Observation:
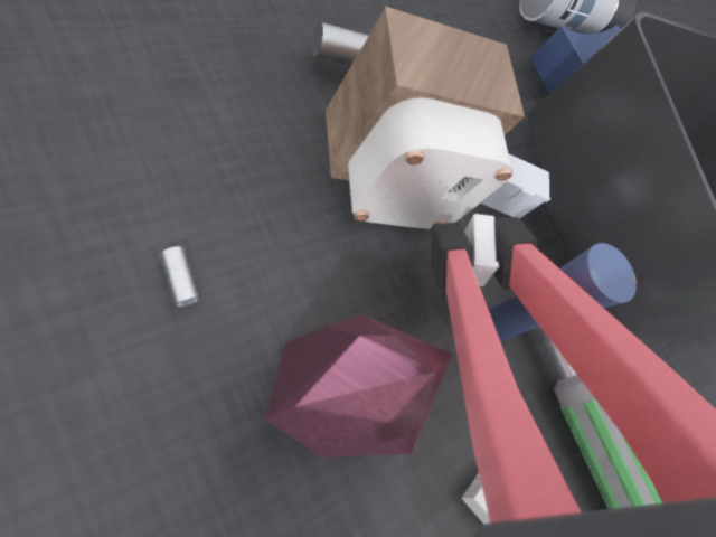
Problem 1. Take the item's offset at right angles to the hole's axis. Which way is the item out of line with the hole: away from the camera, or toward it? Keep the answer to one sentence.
It is out of line away from the camera.
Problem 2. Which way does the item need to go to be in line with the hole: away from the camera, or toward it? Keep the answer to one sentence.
It needs to go toward the camera.
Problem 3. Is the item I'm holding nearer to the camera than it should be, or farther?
It's farther than it should be.
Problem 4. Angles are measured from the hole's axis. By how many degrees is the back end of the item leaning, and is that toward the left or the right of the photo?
8°, toward the left.
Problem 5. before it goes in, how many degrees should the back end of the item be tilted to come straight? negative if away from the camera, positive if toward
-6°
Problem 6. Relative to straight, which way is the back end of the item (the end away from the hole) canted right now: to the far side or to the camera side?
Camera side
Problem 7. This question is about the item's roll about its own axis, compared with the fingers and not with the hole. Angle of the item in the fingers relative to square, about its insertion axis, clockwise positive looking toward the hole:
+5°
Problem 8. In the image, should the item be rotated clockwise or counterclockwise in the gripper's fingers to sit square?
counterclockwise
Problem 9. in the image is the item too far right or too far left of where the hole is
too far right
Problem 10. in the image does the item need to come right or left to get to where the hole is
left
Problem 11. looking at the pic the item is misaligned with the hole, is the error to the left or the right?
to the right
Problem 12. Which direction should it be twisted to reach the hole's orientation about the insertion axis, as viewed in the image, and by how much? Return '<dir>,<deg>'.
clockwise,19
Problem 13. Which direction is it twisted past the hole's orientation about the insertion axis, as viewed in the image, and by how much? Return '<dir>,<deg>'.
counterclockwise,19
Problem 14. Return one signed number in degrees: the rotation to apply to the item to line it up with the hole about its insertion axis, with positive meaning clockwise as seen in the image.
19
